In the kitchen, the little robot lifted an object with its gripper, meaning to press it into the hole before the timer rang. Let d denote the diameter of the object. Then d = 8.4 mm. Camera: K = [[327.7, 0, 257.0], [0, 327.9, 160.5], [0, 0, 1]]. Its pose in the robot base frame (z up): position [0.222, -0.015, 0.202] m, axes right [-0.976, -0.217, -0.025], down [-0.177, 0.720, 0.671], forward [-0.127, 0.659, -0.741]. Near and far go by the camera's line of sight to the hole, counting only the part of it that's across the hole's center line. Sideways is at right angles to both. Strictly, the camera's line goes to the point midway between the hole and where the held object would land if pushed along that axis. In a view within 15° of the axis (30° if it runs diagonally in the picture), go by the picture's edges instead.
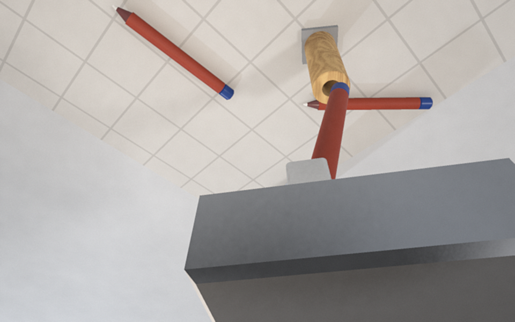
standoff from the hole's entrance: 11.4 mm
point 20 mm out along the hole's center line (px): (337, 110)
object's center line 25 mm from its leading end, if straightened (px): (350, 121)

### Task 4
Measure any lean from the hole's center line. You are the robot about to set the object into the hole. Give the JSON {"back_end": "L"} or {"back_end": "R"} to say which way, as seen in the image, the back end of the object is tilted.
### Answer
{"back_end": "L"}

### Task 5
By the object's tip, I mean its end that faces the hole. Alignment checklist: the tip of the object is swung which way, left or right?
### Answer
right

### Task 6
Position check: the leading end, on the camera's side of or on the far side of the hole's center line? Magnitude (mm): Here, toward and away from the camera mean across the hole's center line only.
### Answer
4.6 mm to the camera's side

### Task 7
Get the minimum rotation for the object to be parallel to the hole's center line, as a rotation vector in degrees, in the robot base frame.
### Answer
[-5, -16, 0]

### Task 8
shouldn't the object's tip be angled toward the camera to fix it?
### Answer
yes
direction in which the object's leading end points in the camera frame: [0.28, -0.53, 0.80]
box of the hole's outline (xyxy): [322, 80, 340, 96]

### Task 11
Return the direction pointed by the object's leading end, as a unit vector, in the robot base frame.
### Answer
[-0.28, 0.08, -0.96]

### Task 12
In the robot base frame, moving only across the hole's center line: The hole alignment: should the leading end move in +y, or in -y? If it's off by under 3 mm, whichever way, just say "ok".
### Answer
+y
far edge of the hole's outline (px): (333, 96)
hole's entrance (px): (331, 88)
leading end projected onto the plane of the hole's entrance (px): (336, 78)
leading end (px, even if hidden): (340, 89)

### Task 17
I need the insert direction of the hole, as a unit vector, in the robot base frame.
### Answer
[0.00, 0.00, -1.00]
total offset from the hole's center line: 6.0 mm
